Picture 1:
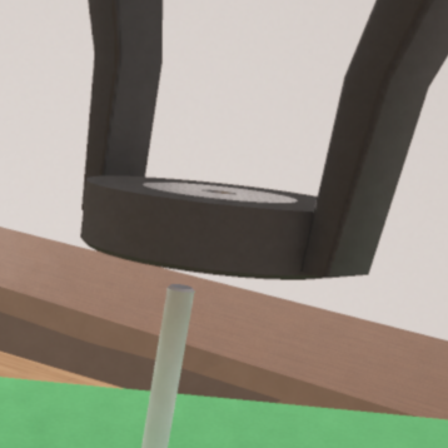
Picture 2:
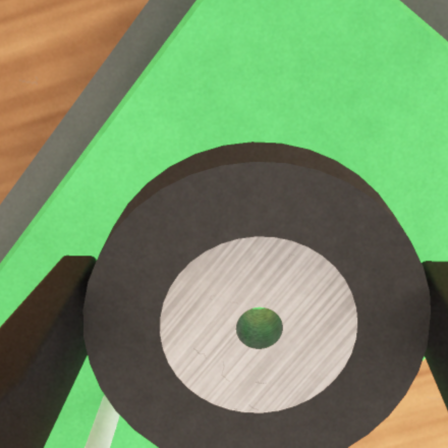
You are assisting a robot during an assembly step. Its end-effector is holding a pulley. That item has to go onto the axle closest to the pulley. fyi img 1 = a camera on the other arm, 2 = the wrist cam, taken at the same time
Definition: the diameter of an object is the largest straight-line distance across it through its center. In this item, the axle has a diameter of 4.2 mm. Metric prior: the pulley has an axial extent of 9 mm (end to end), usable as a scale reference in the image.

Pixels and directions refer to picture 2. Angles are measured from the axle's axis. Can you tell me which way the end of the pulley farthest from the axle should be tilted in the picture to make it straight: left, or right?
Left
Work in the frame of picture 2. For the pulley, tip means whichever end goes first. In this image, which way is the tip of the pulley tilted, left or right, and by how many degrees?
Left, 2 degrees
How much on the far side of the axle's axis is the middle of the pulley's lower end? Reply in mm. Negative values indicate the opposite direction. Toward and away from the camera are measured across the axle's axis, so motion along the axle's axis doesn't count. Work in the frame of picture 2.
-1.0
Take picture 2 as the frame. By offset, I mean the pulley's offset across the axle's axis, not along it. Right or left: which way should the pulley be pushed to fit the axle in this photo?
It should be pushed to the right.
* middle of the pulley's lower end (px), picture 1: (209, 253)
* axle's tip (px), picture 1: (181, 286)
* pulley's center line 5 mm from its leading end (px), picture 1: (214, 220)
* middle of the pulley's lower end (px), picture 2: (257, 290)
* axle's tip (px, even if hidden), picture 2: (293, 273)
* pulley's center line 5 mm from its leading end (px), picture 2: (258, 310)
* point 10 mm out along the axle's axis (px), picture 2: (298, 310)
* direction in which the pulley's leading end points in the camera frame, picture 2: [-0.05, -0.27, 0.96]
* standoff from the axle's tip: 6.2 mm
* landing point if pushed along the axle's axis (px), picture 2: (257, 268)
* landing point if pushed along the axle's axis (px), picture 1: (202, 294)
